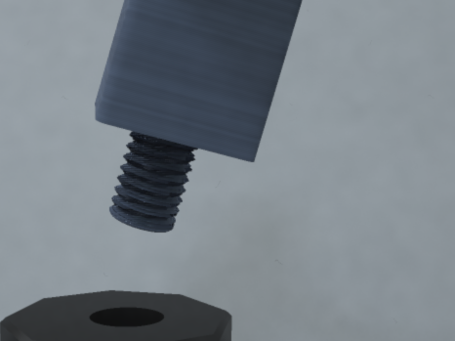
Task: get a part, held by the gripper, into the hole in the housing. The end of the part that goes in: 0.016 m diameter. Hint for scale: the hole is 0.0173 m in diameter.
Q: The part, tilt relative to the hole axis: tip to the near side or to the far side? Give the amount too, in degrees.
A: Far side, 12°
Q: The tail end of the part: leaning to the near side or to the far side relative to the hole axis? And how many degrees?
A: Near side, 12°
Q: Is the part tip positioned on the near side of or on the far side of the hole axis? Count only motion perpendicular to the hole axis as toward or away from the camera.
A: Far side
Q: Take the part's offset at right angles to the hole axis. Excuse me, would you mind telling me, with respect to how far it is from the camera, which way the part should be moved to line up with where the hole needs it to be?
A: Nearer the camera
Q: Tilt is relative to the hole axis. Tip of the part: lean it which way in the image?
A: Right
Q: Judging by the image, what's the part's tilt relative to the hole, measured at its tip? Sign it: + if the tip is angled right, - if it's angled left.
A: -16°
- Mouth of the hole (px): x=126, y=316
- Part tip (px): x=140, y=220
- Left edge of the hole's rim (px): x=89, y=316
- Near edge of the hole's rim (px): x=126, y=327
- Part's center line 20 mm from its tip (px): x=165, y=136
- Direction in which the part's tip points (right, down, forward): [-0.26, 0.92, 0.28]
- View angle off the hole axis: 75°
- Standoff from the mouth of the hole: 22.1 mm
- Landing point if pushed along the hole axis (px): x=141, y=314
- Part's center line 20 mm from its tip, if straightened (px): x=140, y=132
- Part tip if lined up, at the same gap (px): x=125, y=221
